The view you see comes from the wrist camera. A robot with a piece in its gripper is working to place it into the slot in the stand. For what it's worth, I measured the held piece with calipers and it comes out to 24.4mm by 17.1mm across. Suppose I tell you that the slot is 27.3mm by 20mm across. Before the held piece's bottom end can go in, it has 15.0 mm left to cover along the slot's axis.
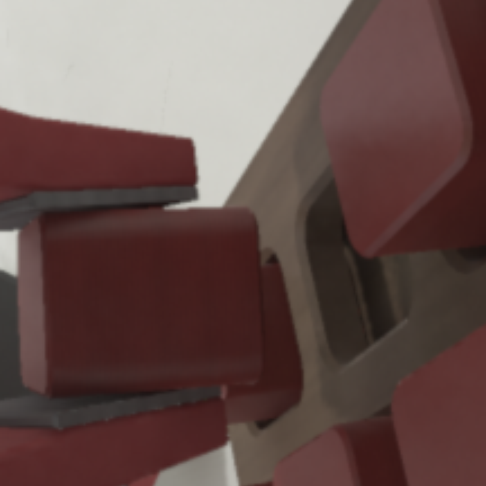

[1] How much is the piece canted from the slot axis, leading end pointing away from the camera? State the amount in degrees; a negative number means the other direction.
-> -1
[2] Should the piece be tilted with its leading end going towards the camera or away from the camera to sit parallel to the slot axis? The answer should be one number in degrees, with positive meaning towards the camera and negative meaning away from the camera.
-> -1
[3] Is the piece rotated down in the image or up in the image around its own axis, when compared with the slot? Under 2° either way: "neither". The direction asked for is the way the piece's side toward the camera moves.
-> Down
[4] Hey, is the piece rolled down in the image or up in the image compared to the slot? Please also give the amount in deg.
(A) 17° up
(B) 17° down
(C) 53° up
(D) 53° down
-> B
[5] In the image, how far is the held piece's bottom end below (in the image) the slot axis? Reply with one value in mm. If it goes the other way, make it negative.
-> 3
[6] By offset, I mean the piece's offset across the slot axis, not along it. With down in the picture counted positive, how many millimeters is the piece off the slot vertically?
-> 3 mm
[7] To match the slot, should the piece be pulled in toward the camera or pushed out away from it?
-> Pushed out
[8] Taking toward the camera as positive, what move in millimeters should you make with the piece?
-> -3 mm
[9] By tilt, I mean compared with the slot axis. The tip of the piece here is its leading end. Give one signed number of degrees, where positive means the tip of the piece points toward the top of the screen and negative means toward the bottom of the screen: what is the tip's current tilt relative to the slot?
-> -3
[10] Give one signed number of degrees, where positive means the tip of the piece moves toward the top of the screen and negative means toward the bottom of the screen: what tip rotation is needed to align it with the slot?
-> 3
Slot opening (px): (347, 257)
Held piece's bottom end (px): (229, 296)
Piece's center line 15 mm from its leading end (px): (85, 303)
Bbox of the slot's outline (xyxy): [292, 121, 416, 375]
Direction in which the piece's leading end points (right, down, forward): [0.95, -0.03, 0.31]
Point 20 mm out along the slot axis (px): (172, 276)
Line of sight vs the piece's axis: 74°
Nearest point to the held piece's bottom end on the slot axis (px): (218, 271)
